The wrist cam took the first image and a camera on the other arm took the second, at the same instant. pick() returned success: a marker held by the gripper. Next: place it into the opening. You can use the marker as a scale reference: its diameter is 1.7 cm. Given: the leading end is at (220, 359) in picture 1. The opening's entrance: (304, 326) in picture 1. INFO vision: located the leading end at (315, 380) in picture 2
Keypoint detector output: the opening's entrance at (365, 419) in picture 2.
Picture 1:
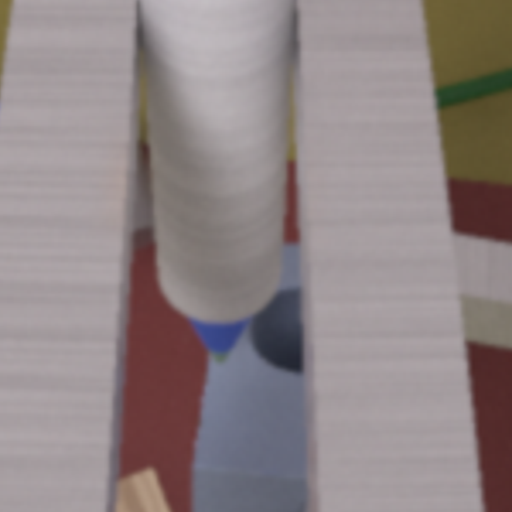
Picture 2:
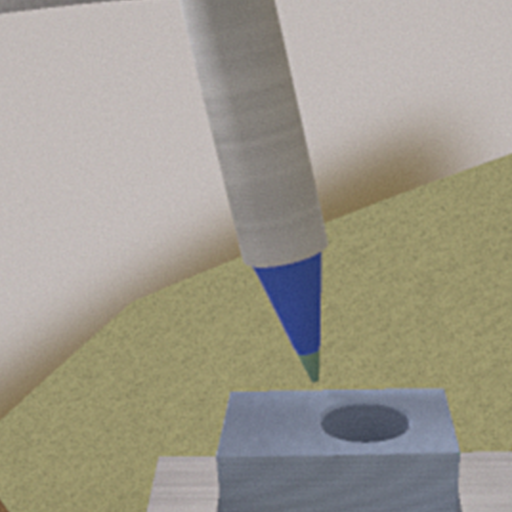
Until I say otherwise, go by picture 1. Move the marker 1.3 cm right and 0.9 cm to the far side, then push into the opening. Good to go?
No. Tilt the marker's tail end 10 deg to the far side, pivoting on its leading end. Then make that move, and guide it straight in.
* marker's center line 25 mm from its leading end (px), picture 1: (219, 282)
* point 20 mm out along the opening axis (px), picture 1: (310, 246)
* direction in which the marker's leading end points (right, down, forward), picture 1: [0.05, 0.67, 0.74]
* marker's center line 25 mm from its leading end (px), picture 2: (289, 268)
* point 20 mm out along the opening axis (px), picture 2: (365, 325)
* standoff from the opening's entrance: 0.3 cm
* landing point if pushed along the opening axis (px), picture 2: (315, 393)
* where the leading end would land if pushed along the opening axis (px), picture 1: (219, 370)
